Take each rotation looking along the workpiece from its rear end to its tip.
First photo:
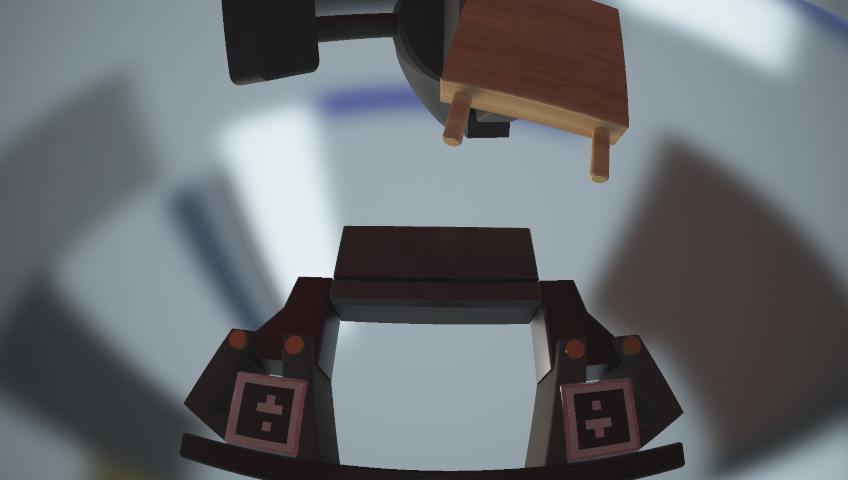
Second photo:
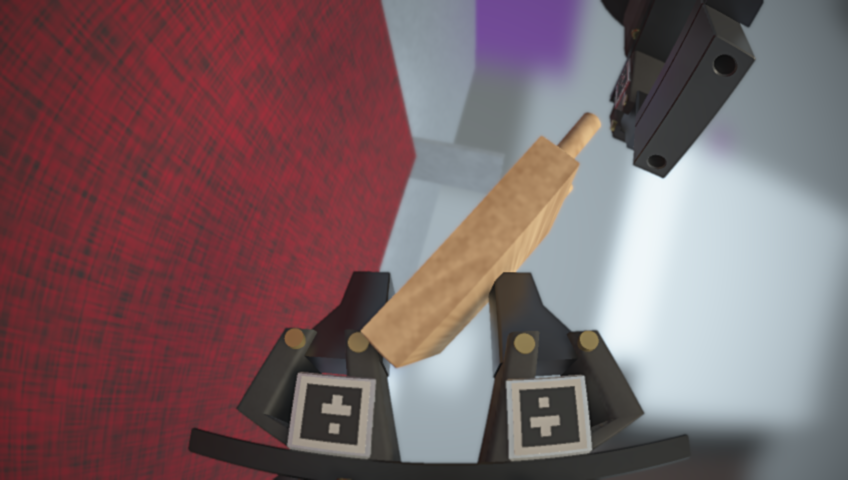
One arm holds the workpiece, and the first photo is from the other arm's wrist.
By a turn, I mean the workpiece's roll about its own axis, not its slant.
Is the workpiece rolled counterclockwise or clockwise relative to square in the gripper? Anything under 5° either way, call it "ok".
counterclockwise
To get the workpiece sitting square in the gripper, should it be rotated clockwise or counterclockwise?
clockwise
